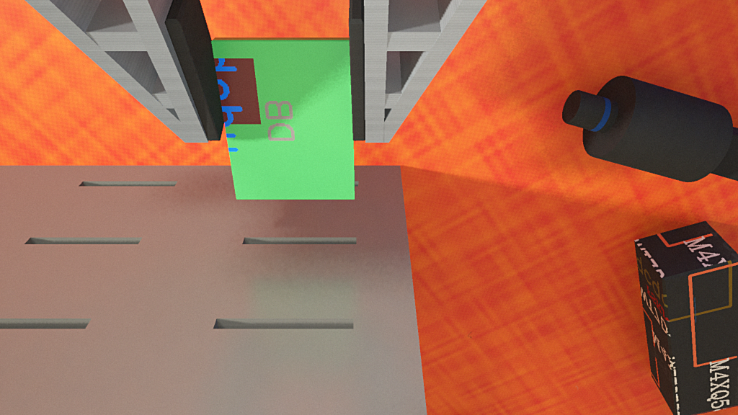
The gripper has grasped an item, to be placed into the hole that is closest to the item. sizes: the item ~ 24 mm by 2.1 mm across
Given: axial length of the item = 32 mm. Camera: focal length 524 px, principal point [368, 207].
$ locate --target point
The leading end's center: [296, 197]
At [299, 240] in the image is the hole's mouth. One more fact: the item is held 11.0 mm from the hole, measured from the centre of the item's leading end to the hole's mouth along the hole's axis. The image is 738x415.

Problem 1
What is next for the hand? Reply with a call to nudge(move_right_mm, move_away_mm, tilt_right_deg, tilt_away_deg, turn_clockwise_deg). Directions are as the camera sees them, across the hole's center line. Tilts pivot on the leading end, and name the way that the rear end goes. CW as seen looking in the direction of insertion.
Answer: nudge(0.0, 0.0, 0, 0, 0)
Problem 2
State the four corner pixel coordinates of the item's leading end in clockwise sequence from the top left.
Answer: [238, 194], [354, 194], [354, 200], [236, 200]
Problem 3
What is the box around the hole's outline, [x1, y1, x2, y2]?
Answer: [242, 237, 356, 244]
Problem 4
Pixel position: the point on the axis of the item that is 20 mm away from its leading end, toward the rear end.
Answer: [288, 104]
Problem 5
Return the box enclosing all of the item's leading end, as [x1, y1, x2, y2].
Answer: [236, 194, 354, 200]
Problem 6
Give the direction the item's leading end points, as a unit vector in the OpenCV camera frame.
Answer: [0.00, 0.84, 0.53]
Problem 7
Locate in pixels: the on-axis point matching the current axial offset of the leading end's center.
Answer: [296, 197]
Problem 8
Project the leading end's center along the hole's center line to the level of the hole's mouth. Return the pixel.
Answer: [299, 240]
